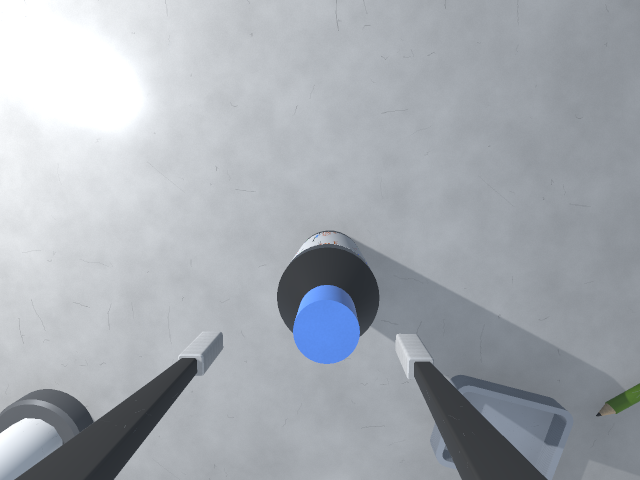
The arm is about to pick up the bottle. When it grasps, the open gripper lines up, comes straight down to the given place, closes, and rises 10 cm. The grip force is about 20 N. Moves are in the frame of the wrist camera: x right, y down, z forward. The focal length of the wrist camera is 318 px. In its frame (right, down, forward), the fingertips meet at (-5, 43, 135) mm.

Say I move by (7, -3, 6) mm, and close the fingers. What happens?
It's held firmly, and lifts cleanly.

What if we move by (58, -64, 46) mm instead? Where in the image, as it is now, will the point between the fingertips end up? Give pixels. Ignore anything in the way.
(412, 203)

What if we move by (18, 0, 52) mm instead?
(342, 313)

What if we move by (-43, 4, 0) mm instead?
(206, 351)

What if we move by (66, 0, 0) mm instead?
(464, 341)
